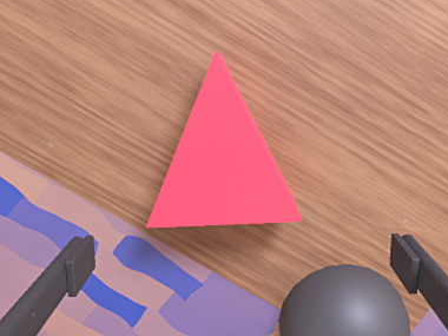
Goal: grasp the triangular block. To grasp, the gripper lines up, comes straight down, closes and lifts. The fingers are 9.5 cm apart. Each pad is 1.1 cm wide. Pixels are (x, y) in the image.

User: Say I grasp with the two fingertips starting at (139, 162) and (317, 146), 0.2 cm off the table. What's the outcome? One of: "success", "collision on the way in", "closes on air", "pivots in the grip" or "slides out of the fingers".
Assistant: success
